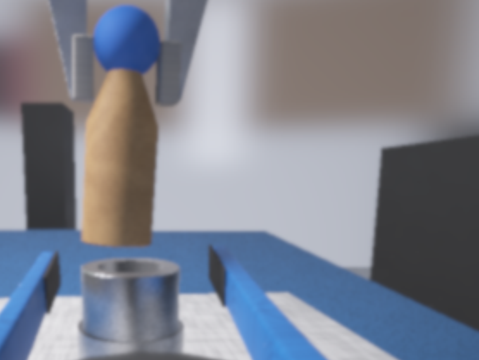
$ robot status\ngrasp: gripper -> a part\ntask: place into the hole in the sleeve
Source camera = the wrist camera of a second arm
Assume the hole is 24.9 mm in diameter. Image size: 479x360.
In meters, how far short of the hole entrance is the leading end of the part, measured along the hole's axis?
0.0113 m
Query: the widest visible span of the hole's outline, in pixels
66 px
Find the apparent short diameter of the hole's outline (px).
13 px
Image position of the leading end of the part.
(116, 242)
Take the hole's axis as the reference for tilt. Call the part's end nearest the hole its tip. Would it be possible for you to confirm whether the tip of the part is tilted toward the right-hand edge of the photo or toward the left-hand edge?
It is tilted toward the left-hand edge.
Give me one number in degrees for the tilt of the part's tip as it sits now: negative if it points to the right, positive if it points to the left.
+3°
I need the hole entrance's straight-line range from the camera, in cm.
17.1 cm
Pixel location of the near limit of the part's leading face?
(116, 247)
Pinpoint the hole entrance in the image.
(130, 266)
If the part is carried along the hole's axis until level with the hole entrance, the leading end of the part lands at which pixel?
(116, 275)
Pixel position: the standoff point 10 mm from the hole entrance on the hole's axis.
(130, 239)
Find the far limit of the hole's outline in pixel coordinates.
(129, 260)
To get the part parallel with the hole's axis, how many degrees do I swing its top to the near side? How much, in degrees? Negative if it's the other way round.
1
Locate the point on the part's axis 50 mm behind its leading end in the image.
(124, 87)
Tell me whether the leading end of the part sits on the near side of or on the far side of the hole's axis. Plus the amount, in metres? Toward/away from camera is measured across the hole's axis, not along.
Hard to tell from this view: probably between 0.0230 m to the near side and 0.0090 m to the near side. I'd look again from closer, or from another side.
